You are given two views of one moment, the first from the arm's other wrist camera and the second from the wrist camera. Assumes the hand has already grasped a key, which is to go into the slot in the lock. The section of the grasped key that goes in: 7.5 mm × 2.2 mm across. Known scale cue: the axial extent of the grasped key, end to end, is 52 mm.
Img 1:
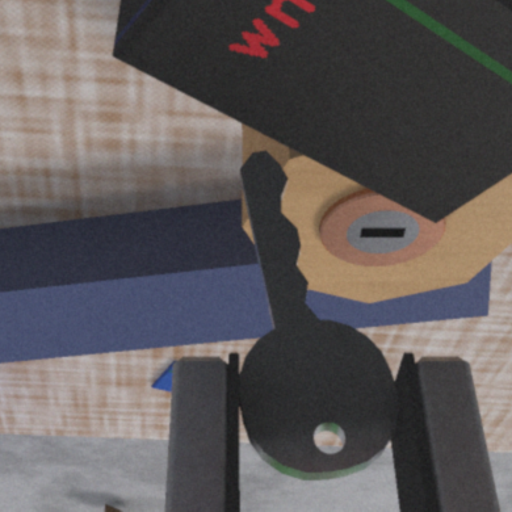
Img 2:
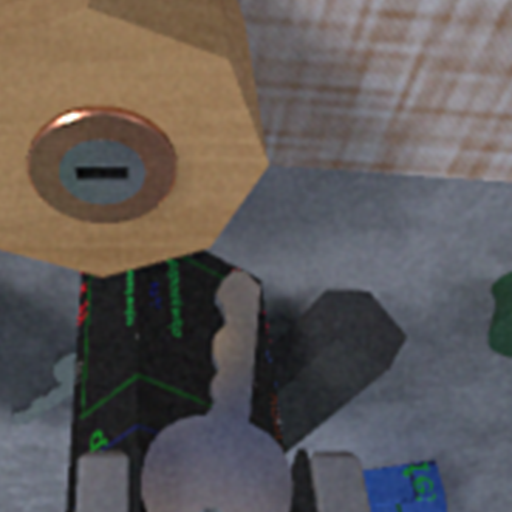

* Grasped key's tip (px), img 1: (259, 155)
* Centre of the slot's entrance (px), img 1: (382, 232)
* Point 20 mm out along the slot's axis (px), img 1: (396, 327)
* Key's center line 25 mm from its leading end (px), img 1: (291, 287)
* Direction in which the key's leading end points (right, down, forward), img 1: [-0.17, -0.78, 0.61]
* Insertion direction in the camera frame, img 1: [0.00, -0.75, 0.66]
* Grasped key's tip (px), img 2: (239, 275)
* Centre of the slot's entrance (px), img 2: (102, 173)
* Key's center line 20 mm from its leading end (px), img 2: (229, 363)
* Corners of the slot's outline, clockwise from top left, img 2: (75, 165), (128, 165), (128, 180), (76, 180)
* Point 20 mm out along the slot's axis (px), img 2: (97, 269)
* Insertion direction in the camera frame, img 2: [0.00, -0.75, 0.66]
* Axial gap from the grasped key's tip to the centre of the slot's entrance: 1.3 mm
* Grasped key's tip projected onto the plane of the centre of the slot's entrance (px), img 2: (238, 269)
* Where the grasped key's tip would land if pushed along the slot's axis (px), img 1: (259, 149)

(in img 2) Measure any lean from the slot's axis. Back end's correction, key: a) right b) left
a

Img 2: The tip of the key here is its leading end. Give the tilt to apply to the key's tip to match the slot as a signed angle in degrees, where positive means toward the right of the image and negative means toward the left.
-10°

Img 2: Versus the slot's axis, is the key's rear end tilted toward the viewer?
Yes

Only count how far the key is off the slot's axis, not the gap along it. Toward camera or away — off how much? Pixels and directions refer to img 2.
24.5 mm away from the camera.

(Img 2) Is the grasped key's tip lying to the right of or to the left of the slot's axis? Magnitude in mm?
22.0 mm right

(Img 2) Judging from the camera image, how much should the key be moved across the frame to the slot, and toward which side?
22.0 mm toward the left

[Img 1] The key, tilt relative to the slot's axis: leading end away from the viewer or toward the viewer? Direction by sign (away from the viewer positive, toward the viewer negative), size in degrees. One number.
-5

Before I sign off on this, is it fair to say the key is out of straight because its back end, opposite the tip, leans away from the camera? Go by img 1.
Yes
